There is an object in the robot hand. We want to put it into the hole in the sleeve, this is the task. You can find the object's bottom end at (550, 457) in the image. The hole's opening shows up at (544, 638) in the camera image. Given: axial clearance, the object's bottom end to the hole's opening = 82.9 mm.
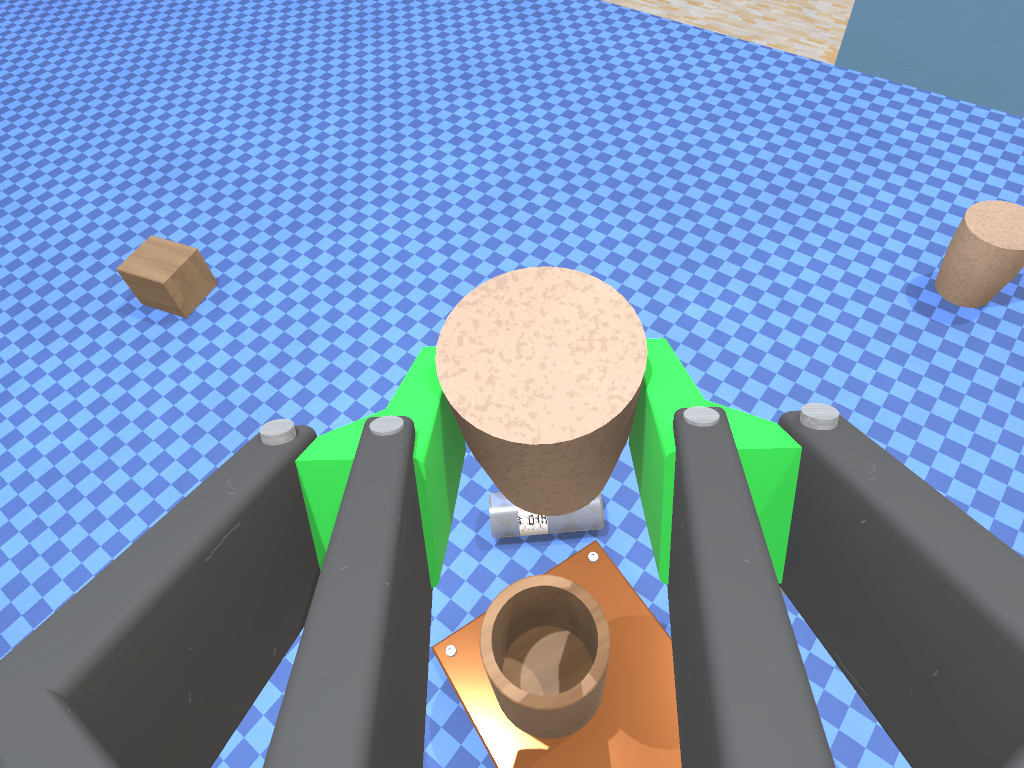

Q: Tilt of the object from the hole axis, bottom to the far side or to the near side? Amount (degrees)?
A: far side, 6°
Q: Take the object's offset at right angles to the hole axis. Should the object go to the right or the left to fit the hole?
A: It should go to the left.
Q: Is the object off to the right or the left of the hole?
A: It's off to the right.
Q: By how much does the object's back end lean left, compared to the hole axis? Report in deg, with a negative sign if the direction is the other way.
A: +1
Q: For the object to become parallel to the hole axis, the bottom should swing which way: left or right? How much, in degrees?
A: left, 1°
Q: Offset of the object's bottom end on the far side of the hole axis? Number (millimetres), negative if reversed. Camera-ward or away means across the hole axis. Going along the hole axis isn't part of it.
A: +13
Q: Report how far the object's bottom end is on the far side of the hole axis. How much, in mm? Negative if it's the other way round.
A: +13
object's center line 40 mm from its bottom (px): (540, 351)
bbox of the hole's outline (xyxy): [491, 585, 598, 695]
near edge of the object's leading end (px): (555, 515)
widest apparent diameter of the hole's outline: 110 px
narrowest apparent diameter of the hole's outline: 106 px
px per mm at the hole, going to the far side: 3.5
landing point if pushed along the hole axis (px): (557, 594)
